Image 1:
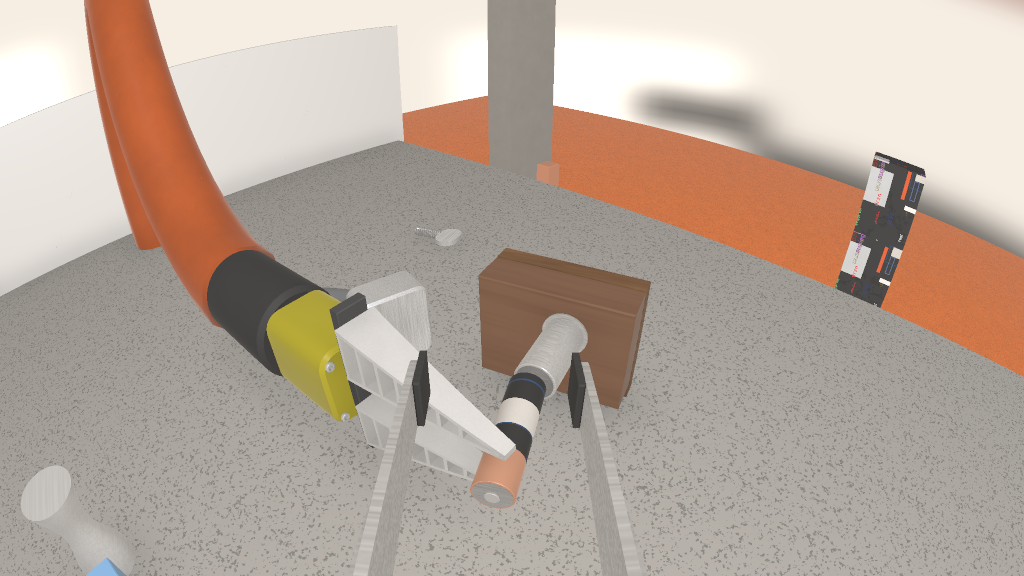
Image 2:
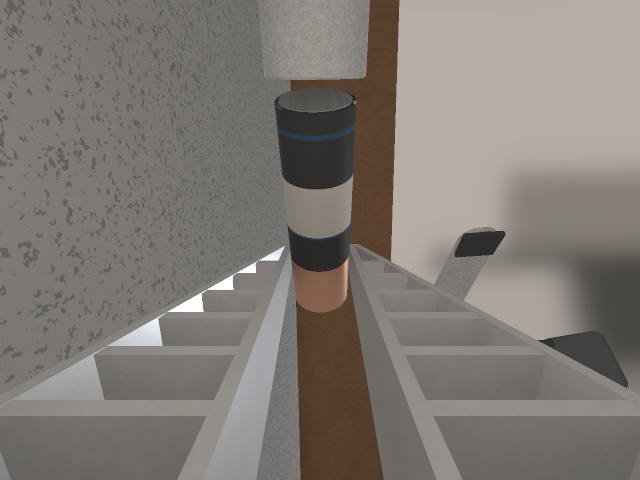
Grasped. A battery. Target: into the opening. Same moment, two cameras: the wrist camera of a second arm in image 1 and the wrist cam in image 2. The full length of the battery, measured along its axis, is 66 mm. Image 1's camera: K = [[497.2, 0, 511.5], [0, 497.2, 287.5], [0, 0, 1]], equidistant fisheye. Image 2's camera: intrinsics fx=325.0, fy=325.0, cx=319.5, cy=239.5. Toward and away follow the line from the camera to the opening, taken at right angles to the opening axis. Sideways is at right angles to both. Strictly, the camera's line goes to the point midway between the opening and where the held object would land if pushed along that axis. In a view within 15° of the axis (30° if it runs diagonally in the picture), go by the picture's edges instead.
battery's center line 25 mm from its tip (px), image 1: (515, 423)
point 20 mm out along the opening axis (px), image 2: (316, 167)
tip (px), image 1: (527, 386)

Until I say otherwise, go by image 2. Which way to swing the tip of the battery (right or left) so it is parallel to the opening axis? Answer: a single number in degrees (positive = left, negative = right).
-1
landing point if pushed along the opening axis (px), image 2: (315, 78)

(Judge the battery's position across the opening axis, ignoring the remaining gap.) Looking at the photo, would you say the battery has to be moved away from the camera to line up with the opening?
Yes

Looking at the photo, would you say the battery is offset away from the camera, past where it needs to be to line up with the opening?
No
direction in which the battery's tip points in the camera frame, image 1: [0.23, -0.51, 0.83]
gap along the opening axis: 4.0 mm
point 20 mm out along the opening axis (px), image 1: (516, 409)

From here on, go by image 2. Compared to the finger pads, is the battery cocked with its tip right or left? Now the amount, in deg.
1 degree left
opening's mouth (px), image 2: (315, 77)
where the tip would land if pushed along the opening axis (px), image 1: (531, 381)
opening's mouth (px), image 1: (534, 382)

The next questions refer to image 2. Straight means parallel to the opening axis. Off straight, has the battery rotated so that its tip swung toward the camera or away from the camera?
Toward the camera

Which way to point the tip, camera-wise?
Away from the camera.
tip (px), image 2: (315, 98)

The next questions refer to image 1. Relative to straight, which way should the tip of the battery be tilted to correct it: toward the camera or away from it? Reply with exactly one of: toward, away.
toward

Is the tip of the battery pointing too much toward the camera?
No

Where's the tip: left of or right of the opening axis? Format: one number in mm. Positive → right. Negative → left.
-1.7

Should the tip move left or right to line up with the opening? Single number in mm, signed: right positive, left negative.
1.7
